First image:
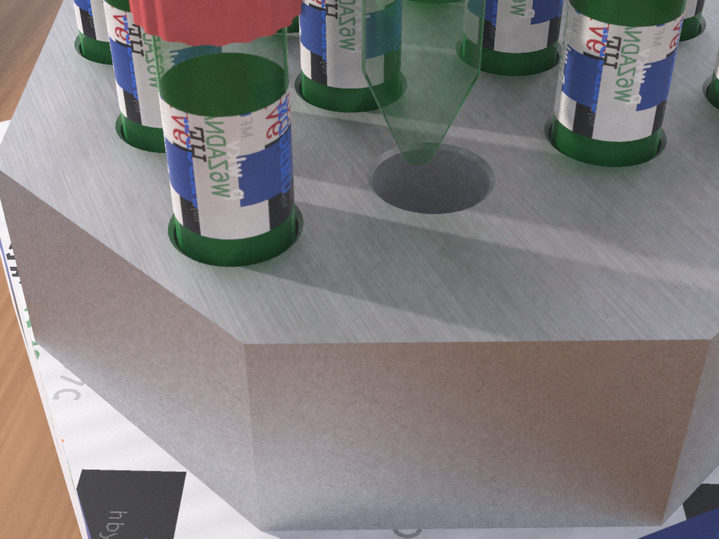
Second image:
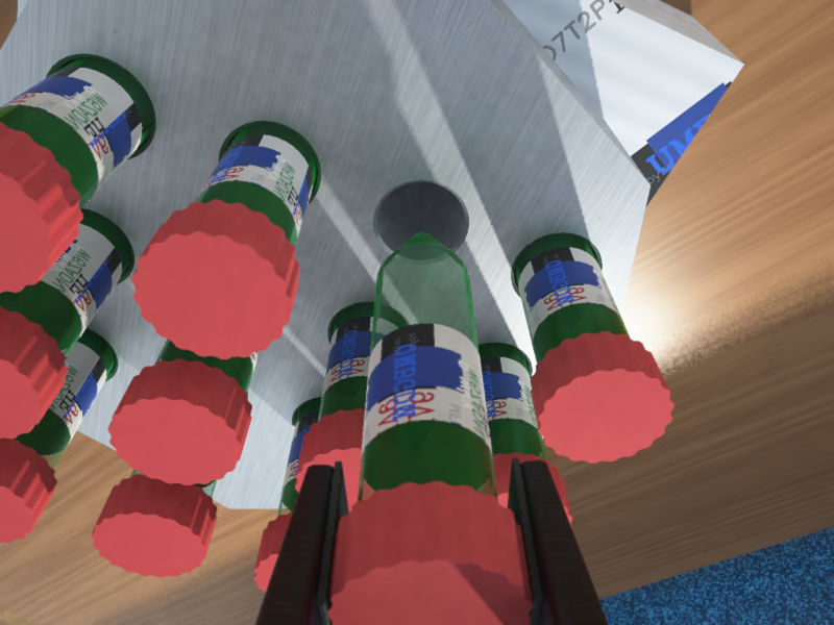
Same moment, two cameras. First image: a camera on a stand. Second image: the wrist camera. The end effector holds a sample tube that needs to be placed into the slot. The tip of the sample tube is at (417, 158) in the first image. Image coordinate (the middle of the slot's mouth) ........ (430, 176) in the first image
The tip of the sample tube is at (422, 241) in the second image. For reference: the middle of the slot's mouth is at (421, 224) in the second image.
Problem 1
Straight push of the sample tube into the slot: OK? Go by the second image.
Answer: Not yet. Shift the sample tube 4.0 mm to the near side. Then push it straight in.
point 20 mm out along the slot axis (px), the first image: (434, 98)
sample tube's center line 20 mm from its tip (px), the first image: (420, 78)
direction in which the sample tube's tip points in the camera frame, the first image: [0.00, 0.78, 0.63]
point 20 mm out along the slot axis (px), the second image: (421, 259)
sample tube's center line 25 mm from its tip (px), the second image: (423, 289)
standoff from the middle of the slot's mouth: 3.2 mm
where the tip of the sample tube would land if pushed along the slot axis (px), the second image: (422, 236)
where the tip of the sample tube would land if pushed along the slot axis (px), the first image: (416, 170)
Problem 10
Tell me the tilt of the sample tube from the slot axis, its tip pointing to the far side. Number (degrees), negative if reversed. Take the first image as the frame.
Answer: 0
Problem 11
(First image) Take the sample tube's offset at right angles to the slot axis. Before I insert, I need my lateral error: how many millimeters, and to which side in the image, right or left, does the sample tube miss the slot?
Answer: 3.2 mm, left
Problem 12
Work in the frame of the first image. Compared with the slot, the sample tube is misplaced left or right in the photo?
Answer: Left
